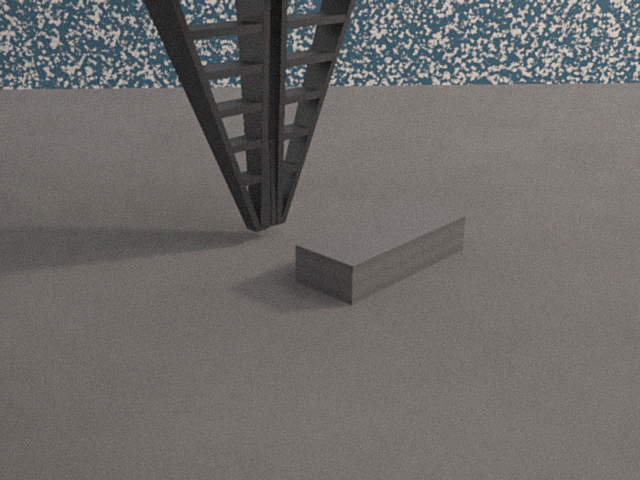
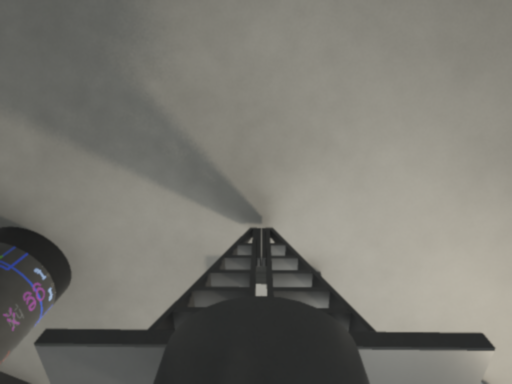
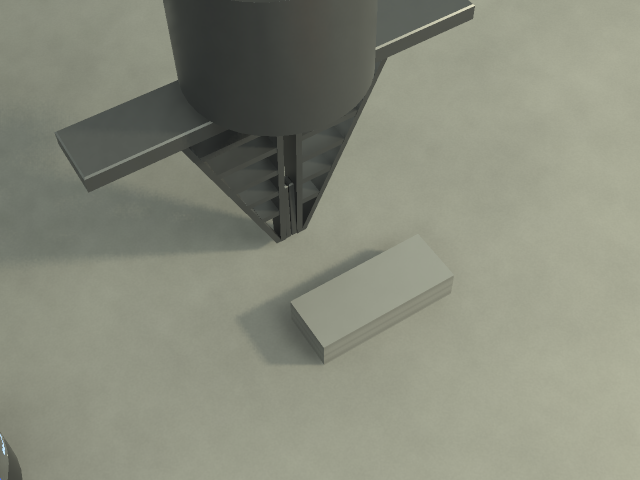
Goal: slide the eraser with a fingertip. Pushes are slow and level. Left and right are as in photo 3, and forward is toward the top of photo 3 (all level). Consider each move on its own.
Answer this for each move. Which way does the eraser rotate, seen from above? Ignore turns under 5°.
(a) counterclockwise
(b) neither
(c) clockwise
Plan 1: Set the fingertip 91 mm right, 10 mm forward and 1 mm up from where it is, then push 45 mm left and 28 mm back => b
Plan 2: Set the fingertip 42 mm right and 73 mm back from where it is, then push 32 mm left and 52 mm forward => c
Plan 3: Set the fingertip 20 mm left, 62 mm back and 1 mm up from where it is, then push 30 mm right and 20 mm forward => b
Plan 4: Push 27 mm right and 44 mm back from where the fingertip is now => a
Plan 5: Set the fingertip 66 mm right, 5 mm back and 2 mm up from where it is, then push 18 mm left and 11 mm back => b
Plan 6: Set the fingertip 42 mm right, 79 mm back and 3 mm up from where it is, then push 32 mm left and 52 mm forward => c
